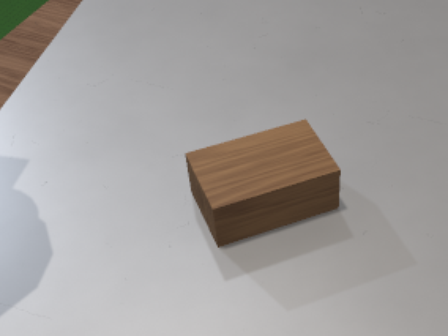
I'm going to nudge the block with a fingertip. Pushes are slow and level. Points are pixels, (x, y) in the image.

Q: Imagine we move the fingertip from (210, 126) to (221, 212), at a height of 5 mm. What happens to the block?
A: It slides, and turns counterclockwise by about 45° (seen from above).
